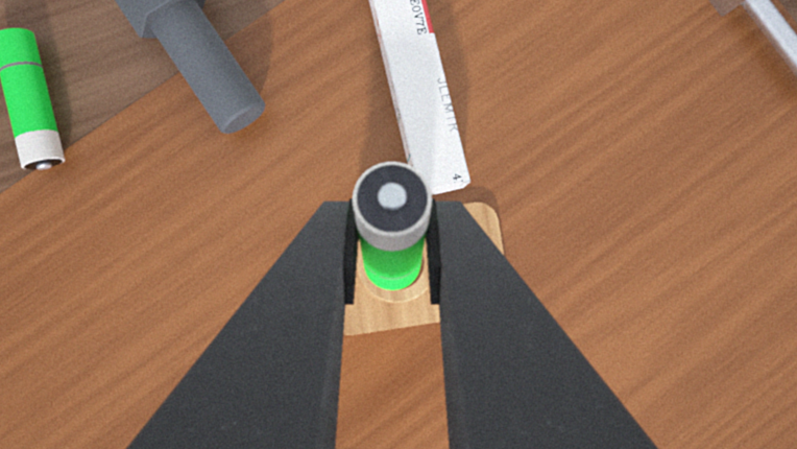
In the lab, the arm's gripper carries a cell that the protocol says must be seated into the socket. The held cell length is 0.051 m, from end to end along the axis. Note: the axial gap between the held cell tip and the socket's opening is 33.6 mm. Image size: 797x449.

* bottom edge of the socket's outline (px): (397, 289)
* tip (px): (392, 262)
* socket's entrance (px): (397, 262)
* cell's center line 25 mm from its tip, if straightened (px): (395, 262)

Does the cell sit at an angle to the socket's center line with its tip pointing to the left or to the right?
right

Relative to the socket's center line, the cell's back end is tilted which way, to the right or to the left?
left
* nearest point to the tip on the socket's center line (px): (402, 262)
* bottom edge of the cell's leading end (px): (392, 290)

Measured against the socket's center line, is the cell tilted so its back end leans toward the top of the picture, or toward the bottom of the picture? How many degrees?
up, 13 deg
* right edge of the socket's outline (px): (424, 262)
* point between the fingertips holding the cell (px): (392, 216)
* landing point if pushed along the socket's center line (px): (388, 262)
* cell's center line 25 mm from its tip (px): (392, 235)
